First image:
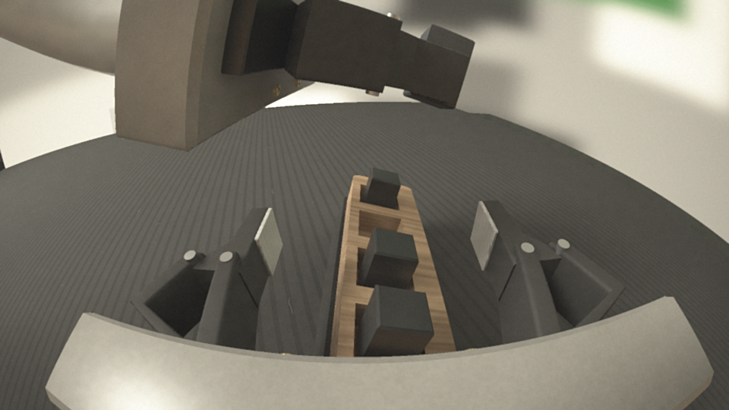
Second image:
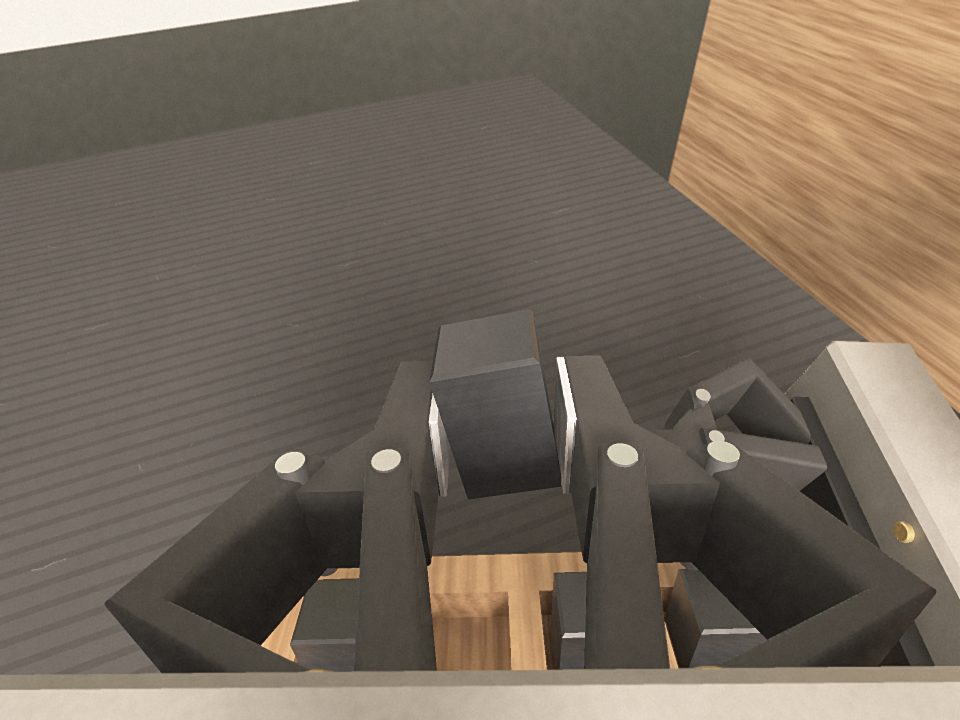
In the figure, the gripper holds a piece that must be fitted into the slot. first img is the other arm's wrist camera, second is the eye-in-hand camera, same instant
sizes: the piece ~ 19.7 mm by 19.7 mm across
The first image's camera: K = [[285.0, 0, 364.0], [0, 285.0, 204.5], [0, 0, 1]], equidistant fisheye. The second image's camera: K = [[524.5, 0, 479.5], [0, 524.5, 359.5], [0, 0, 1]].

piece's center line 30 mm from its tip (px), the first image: (446, 40)
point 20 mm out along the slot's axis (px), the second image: (460, 598)
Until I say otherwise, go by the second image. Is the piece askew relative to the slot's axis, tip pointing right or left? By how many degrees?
right, 9 degrees
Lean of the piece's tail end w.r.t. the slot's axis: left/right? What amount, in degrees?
left, 9 degrees
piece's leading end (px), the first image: (426, 102)
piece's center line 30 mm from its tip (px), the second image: (485, 348)
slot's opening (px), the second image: (465, 634)
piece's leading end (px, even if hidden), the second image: (513, 462)
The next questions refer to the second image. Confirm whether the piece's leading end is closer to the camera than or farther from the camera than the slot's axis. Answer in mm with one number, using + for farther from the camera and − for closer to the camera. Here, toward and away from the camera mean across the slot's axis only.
-2.4
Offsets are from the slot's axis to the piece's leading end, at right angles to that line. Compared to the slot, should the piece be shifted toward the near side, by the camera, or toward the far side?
Toward the far side, 2.4 mm.
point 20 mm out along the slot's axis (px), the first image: (391, 197)
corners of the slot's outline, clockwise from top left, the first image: (359, 209), (401, 218), (406, 245), (358, 235)
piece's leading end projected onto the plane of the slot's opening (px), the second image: (516, 638)
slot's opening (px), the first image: (381, 226)
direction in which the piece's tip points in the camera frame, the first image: [-0.28, 0.90, 0.32]
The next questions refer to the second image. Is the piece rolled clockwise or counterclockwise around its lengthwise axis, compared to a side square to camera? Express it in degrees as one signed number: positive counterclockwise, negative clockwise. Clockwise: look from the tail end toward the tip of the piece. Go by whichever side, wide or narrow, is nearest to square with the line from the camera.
-8
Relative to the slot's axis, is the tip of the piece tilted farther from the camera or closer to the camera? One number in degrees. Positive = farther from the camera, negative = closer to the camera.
-3
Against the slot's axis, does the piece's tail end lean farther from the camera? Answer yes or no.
yes
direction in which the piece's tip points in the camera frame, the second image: [0.21, 0.82, 0.52]
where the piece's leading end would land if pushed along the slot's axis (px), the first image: (380, 242)
